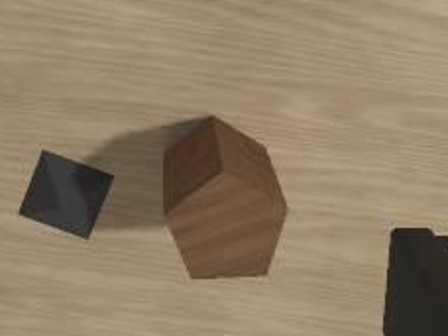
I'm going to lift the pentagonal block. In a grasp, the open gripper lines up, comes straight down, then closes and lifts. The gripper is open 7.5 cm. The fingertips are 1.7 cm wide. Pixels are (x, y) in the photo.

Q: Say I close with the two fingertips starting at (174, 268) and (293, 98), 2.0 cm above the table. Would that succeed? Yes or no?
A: Yes
